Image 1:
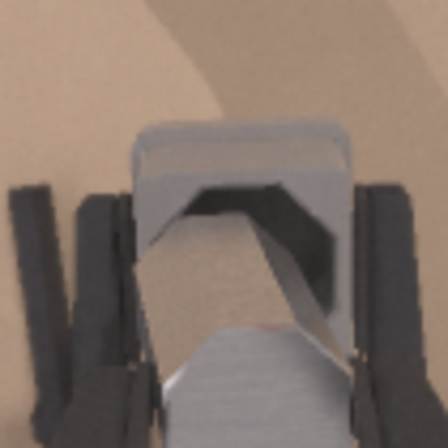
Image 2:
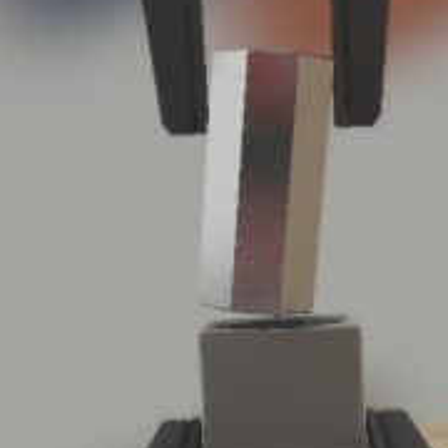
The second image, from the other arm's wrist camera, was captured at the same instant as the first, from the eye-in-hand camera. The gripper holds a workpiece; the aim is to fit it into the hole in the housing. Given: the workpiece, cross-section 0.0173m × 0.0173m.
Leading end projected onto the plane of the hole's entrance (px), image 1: (214, 284)
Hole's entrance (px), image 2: (279, 322)
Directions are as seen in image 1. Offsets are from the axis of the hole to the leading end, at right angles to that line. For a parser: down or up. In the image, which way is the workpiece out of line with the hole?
down
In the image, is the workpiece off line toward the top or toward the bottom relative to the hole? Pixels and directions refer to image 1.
Toward the bottom
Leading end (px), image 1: (213, 290)
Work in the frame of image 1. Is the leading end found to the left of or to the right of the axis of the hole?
Left
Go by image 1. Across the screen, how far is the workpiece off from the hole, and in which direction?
3 mm to the left
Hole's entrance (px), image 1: (245, 277)
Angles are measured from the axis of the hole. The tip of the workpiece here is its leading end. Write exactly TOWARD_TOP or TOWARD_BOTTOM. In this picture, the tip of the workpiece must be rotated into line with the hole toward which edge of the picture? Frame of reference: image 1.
TOWARD_BOTTOM
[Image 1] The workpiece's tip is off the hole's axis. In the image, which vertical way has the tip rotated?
Up
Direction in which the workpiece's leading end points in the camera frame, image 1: [-0.10, -0.35, 0.93]
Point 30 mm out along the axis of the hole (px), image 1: (247, 357)
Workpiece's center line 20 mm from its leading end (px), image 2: (265, 172)
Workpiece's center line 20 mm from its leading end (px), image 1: (236, 354)
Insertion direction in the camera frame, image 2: [0.05, 0.98, 0.19]
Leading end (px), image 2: (255, 305)
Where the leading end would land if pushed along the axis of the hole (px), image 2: (256, 323)
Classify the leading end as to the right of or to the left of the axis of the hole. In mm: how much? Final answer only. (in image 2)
3 mm left
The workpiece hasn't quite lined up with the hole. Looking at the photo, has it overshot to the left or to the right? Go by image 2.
It has overshot to the left.
